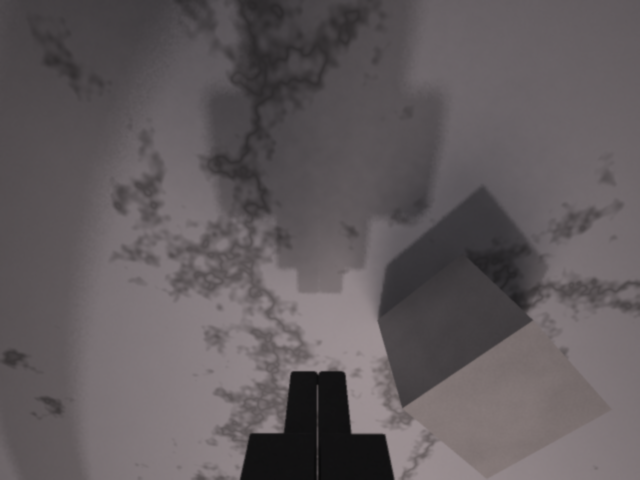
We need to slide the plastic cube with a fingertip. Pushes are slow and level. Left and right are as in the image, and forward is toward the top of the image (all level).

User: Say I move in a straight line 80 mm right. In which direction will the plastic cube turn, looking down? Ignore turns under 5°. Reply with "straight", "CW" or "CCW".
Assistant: straight

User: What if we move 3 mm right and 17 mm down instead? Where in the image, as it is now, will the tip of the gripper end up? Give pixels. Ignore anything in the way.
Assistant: (323, 358)

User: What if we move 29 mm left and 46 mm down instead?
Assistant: (270, 325)
